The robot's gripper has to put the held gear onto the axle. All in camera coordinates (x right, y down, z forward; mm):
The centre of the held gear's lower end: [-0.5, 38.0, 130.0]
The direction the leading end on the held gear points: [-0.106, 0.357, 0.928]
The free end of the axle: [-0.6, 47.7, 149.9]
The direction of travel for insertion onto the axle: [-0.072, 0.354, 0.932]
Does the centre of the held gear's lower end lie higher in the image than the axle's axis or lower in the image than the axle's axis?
Higher
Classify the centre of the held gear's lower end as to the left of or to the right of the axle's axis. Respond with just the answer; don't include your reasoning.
Left
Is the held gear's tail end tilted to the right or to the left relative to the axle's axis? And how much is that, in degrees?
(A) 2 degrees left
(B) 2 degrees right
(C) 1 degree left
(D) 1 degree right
B
